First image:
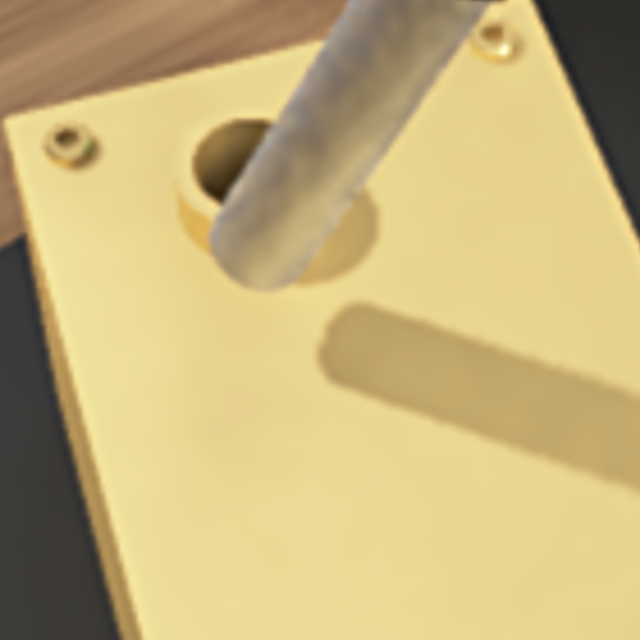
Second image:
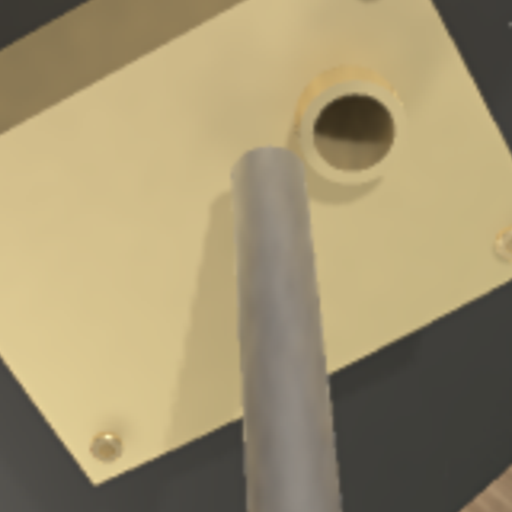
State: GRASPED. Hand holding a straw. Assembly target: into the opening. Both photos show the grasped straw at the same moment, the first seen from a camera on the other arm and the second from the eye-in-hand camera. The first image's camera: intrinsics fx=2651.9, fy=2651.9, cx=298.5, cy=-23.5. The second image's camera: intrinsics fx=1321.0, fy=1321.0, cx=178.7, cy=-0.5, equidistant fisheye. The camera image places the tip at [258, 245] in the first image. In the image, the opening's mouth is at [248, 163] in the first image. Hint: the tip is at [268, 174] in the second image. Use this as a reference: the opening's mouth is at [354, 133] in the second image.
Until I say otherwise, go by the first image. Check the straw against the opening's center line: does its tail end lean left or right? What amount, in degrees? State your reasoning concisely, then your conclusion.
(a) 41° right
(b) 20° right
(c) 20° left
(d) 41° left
Tip at [258, 245]
30 mm back along its center line: [369, 78]
If it were straight, that would be at [242, 43]
The difference has a component of 123.4 px right
At about 12.01 px/mm, that's 123.4 / 12.01 = 10.3 mm
Its tail end leans asin(10.3 / 30) = 20° that way, so its tip points left
Answer: b
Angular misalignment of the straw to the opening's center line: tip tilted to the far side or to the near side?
far side
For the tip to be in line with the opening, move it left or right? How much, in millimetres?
0.3 mm left
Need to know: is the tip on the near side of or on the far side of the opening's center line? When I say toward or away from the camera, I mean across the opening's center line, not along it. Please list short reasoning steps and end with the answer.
The first image: tip at [258, 245], opening at [248, 163]
The second image: tip at [268, 174], opening at [354, 133]
Let g be the gap along the axis, d the offset away from the first image's camera, and s the offset to the right in the first image
s ≈ 0.3 mm
In the first image it looks -7.6 mm out along the axis: 0.59 g + 0.81 d = -7.6
In the second image it looks -12.2 mm across the axis (right is positive): 1.0 d - 0.05 s = -12.2
Solving: g = 3.8 mm, d = -12.2 mm
Answer: near side
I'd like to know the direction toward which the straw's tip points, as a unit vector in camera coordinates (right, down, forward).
[-0.32, 0.54, 0.78]
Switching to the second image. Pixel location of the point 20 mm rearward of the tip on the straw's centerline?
[277, 289]
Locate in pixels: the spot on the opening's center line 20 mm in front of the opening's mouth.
[375, 191]
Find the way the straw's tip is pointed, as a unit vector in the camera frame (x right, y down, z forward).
[0.00, -0.58, 0.82]
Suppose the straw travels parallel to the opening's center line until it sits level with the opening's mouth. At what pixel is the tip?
[266, 163]
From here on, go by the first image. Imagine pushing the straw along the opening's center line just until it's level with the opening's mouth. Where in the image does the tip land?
[260, 268]
